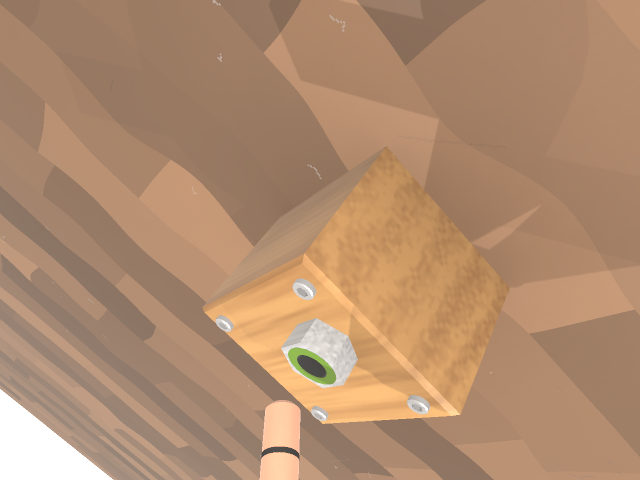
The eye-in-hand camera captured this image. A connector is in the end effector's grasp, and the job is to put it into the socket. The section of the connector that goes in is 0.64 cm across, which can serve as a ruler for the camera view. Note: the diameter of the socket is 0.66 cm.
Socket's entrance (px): [311, 366]
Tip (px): [283, 406]
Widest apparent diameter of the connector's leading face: 24 px
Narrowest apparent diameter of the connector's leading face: 13 px
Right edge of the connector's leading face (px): [294, 408]
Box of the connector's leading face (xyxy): [270, 399, 295, 412]
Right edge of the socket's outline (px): [326, 375]
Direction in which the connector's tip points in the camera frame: [0.00, -0.68, 0.73]
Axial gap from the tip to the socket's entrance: 9.5 mm
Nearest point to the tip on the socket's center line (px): [285, 407]
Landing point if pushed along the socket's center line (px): [309, 365]
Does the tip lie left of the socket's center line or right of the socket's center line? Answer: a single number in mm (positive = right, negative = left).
-0.5
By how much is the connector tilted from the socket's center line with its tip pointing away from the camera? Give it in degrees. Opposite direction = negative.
12.7
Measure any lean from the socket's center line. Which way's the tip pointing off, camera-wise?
Away from the camera.
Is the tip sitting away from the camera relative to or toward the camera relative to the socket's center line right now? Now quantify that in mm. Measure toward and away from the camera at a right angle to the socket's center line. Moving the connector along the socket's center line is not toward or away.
Away, 0.3 mm
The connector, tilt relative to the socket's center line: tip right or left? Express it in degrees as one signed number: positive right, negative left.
-26.4
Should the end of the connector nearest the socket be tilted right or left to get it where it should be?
right
